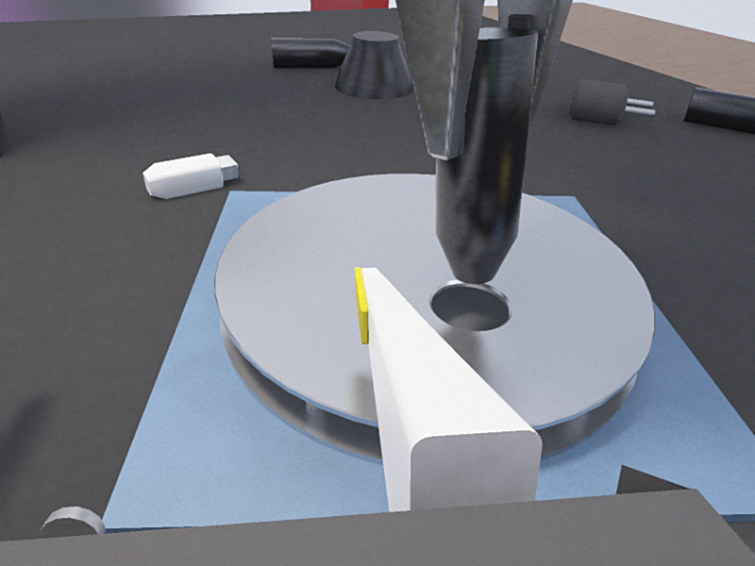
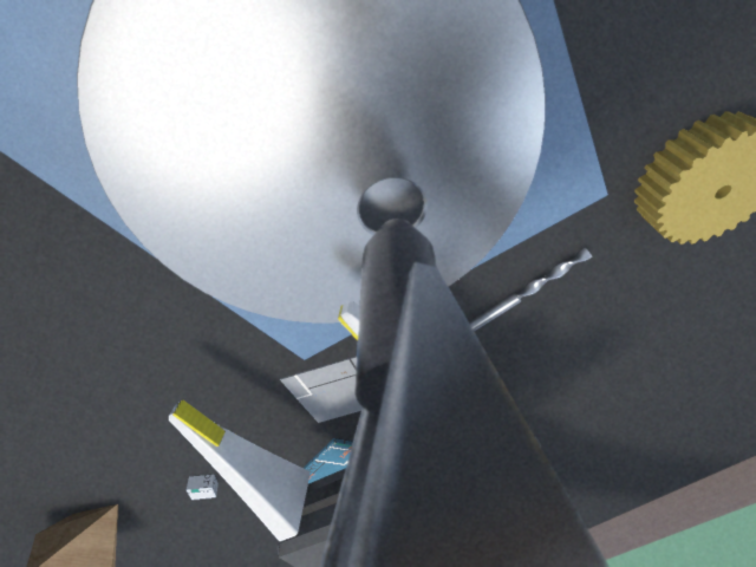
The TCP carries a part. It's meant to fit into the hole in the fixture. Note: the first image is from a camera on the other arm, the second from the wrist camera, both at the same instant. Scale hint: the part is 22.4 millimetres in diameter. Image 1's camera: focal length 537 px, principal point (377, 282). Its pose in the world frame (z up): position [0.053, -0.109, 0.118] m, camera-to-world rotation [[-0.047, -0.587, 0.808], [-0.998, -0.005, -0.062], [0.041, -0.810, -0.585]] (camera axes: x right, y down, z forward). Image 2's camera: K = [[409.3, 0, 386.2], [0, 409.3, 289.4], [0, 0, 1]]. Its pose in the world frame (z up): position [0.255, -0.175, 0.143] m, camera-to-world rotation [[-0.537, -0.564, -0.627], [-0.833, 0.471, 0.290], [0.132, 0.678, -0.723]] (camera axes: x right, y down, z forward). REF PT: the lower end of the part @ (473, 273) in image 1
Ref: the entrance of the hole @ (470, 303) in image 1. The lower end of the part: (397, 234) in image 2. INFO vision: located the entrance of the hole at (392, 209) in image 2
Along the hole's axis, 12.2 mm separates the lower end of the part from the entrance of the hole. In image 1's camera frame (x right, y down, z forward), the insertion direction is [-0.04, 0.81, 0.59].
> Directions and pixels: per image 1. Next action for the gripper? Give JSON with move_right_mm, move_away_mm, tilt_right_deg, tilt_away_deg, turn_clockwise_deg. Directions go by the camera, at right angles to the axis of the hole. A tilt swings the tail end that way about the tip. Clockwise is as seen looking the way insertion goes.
{"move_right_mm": 0.6, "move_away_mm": 1.7, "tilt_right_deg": 6, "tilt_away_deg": -4, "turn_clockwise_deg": 0}
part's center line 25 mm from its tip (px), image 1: (478, 190)
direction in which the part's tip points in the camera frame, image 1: [0.04, 0.86, 0.51]
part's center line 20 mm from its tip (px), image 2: (399, 271)
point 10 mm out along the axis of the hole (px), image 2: (396, 225)
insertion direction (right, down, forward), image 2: [-0.13, -0.68, 0.72]
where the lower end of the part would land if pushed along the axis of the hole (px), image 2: (392, 214)
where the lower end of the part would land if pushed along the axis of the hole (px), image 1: (467, 307)
